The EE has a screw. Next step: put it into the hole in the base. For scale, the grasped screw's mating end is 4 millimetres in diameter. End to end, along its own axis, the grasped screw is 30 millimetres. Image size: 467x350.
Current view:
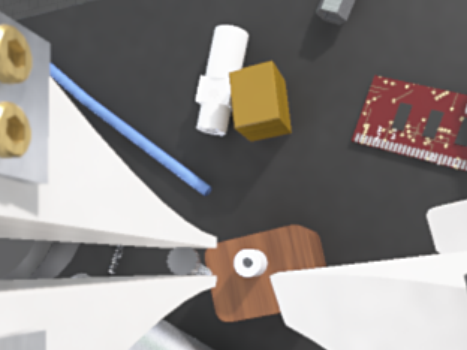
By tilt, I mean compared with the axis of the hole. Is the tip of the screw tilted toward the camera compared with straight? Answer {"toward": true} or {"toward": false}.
{"toward": false}
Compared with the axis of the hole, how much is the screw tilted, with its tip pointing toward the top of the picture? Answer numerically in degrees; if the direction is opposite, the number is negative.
-9
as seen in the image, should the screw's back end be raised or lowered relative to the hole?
it should be lowered.
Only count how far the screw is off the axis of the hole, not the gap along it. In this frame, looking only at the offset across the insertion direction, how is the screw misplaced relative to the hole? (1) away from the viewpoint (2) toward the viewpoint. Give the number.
1
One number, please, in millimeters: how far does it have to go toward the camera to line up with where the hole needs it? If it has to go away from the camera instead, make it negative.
+4.4 mm
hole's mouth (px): (246, 263)
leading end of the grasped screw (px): (206, 274)
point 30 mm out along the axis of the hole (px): (224, 262)
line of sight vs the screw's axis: 16 degrees
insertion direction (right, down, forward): [0.36, 0.02, 0.93]
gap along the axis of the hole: 0.0379 m
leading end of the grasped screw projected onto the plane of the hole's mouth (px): (236, 272)
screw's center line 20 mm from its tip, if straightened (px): (185, 274)
